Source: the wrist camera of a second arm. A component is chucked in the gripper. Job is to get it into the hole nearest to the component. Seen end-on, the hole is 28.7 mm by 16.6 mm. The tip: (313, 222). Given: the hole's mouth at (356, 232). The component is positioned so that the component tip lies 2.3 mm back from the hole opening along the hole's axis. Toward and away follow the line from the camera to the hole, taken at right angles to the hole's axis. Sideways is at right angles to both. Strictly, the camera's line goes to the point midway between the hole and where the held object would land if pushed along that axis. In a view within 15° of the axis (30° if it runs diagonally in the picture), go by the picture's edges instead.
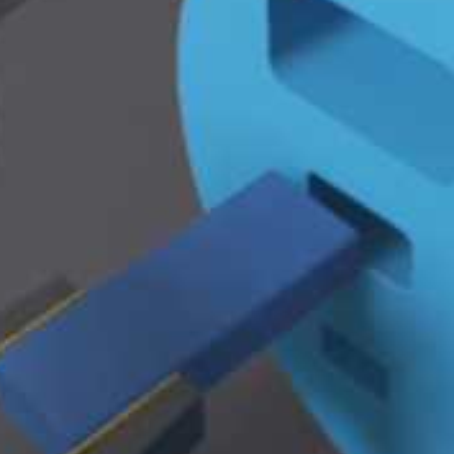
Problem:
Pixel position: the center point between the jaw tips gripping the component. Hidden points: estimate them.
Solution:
(131, 355)
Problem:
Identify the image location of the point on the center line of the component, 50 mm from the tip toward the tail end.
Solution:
(122, 359)
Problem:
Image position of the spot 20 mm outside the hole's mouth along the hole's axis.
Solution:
(286, 284)
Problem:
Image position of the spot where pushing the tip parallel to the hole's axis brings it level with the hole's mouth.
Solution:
(321, 216)
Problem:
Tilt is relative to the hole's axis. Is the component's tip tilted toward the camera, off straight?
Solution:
Yes.
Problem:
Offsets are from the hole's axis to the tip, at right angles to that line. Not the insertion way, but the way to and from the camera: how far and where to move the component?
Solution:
7.7 mm closer to the camera
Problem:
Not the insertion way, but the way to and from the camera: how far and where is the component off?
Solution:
7.7 mm too far from the camera
